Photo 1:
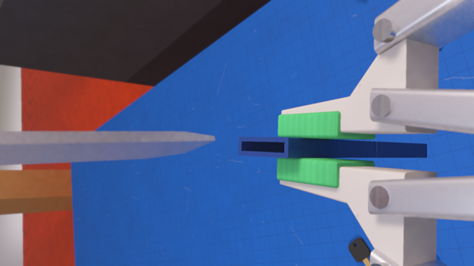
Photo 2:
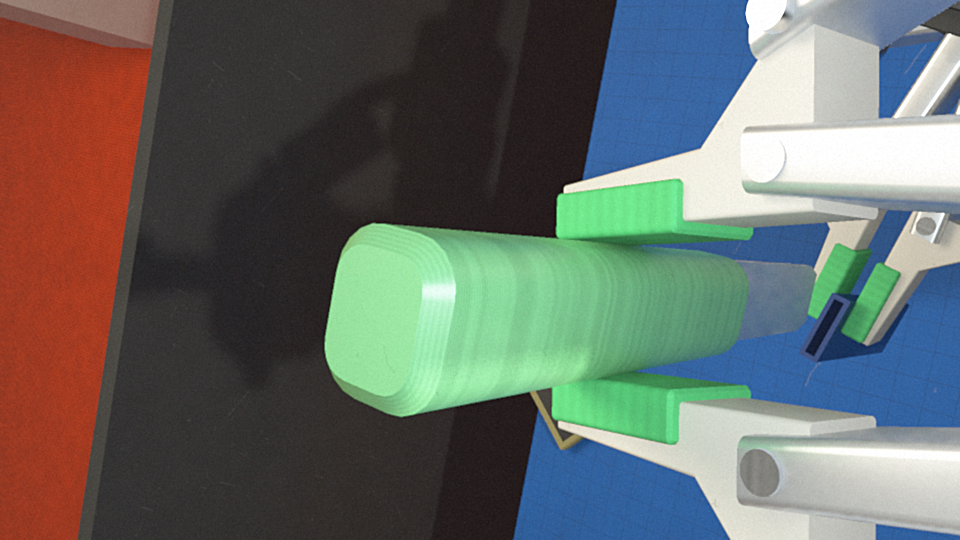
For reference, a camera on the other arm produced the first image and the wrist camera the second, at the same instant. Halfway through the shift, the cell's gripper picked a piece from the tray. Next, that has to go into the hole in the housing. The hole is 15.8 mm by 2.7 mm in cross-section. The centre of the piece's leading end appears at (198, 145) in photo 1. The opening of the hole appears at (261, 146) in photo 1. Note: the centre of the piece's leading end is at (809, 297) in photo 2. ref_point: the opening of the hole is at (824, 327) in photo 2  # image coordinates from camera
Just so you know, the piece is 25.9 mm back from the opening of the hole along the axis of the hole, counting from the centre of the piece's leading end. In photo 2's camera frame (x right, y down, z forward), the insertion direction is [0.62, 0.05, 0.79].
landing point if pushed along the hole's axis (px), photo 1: (285, 147)
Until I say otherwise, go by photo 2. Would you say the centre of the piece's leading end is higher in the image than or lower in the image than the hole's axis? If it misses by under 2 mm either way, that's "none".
higher
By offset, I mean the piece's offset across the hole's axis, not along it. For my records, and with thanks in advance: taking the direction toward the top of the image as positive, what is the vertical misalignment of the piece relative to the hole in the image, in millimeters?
+7.4 mm
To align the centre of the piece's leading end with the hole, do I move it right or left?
left
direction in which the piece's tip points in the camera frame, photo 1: [0.77, 0.01, 0.64]
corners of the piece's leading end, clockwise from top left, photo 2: (813, 273), (817, 274), (805, 321), (802, 320)
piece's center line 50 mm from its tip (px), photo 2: (736, 301)
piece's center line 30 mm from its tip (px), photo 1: (37, 149)
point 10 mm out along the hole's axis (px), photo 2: (812, 328)
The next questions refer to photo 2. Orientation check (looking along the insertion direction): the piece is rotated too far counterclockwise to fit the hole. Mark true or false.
True
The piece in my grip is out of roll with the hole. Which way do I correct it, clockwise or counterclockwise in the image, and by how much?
Clockwise, by 15°.
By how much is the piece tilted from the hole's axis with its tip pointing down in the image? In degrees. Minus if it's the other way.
-2
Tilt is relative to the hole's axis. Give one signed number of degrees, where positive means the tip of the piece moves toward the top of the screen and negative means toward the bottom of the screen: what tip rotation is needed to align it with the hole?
-2
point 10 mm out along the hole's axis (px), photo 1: (232, 146)
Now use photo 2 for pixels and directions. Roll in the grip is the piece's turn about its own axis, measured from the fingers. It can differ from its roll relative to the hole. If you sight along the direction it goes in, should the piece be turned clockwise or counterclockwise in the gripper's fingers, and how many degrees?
Counterclockwise, 13 degrees
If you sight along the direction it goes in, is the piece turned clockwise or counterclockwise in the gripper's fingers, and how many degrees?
Clockwise, 13 degrees
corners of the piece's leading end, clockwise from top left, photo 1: (183, 149), (214, 136), (215, 140), (184, 153)
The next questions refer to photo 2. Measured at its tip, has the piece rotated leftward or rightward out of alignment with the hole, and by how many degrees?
Leftward, 2°
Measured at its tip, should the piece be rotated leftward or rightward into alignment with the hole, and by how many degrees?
Rightward, 2°
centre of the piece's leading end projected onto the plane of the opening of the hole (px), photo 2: (839, 299)
